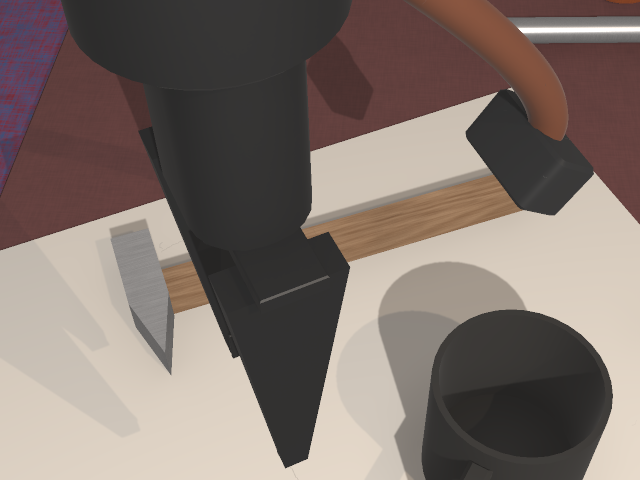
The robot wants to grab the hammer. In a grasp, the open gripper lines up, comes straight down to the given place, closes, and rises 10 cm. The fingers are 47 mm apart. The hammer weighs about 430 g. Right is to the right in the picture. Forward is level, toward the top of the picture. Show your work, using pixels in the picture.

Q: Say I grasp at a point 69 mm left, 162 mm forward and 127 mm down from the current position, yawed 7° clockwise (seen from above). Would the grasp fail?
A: Open fingertips: [169, 249] and [185, 306]
Their height above the table: 22 mm
Way in: clear.
Between the pads: nothing. They close 3 mm to the side of it.
Answer: Yes
